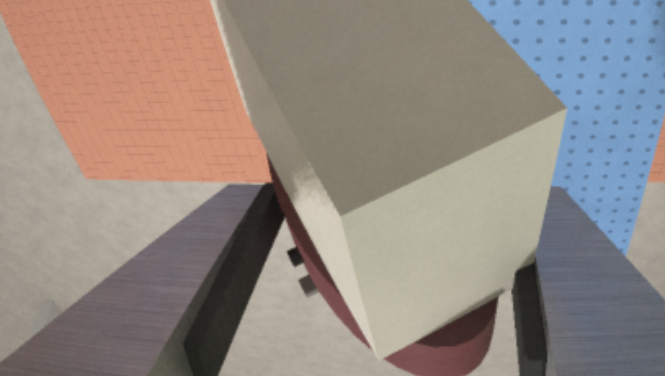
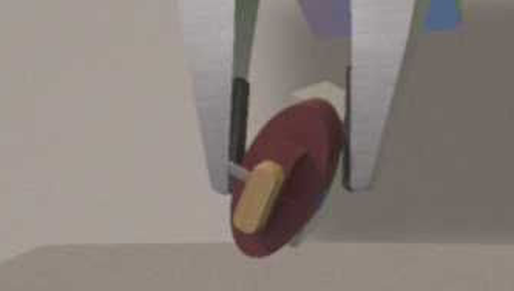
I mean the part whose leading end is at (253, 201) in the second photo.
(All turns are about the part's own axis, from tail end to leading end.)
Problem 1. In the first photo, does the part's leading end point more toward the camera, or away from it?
away
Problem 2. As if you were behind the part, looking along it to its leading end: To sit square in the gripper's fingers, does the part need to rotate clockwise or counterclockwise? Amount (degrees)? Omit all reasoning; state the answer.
31.4° clockwise
